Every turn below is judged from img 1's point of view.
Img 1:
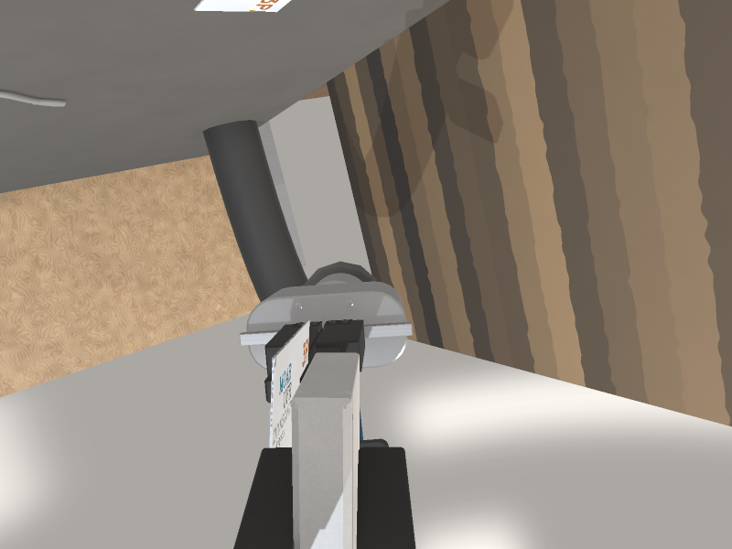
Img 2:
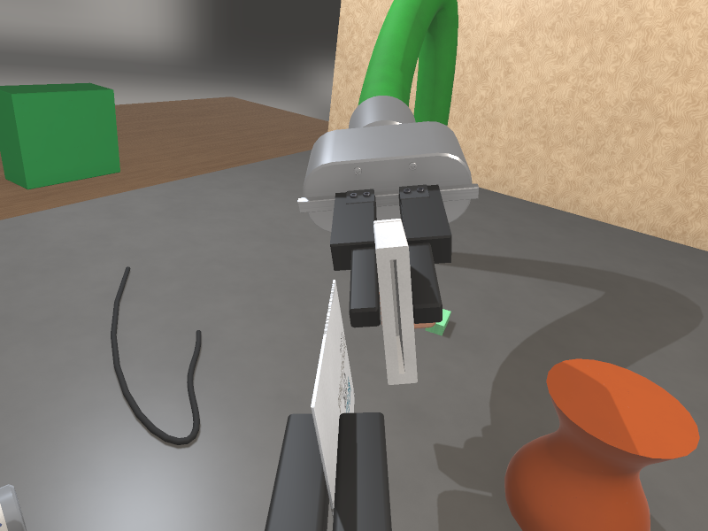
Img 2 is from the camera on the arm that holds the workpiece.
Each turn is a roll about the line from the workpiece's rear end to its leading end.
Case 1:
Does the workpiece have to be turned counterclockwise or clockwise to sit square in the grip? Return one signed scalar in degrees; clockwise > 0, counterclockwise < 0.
-6
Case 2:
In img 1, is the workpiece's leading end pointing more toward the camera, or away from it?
Toward
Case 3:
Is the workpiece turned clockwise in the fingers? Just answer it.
Yes
